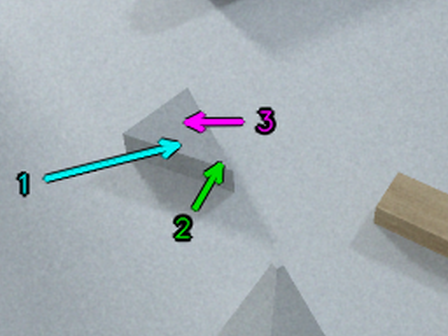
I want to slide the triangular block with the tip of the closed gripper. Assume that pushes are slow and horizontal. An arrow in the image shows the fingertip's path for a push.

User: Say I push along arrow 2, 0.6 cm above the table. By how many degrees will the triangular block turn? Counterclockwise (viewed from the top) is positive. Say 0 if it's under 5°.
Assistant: 26

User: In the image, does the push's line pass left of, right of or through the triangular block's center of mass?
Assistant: Right of it

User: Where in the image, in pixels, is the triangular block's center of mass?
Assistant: (182, 140)

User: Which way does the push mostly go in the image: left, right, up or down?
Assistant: up
